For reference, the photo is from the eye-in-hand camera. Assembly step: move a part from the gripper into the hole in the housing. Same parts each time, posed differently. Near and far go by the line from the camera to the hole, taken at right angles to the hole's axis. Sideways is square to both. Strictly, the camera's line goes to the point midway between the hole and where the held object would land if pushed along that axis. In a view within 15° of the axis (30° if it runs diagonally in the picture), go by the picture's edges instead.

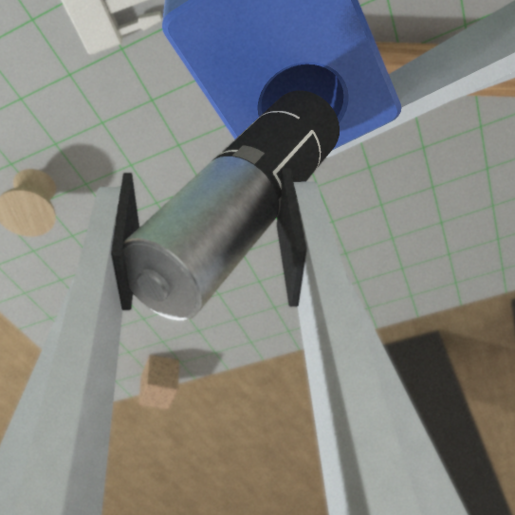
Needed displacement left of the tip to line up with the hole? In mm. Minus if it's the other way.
-0.6
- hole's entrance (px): (302, 105)
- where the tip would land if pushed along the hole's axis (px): (302, 115)
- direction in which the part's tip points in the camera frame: [0.53, -0.57, 0.62]

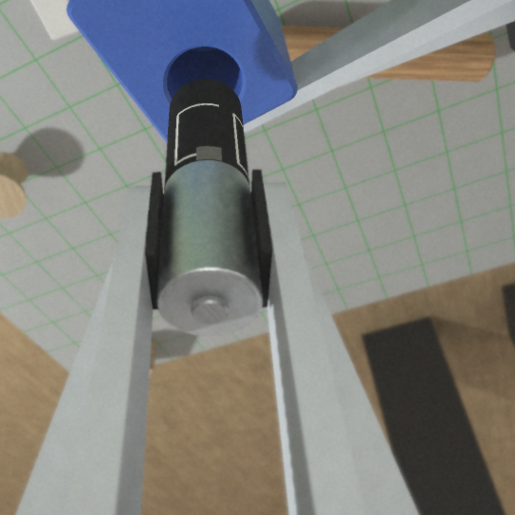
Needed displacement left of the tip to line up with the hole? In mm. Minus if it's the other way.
0.0
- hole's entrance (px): (204, 84)
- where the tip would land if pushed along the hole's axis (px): (204, 84)
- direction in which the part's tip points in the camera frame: [0.00, -0.70, 0.71]

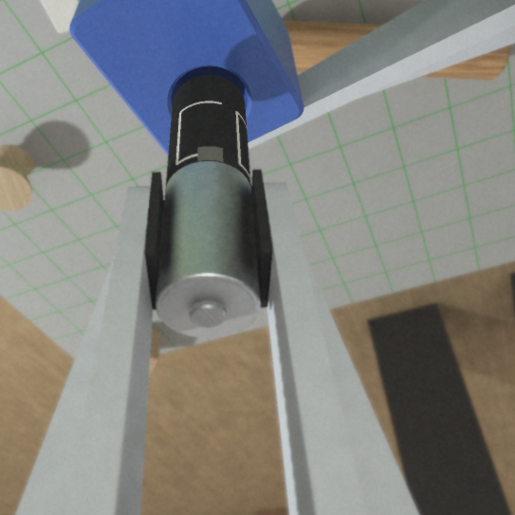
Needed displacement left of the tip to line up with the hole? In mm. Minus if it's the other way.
-0.2
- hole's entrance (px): (209, 103)
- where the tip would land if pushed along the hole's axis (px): (208, 90)
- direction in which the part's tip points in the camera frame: [0.02, -0.73, 0.69]
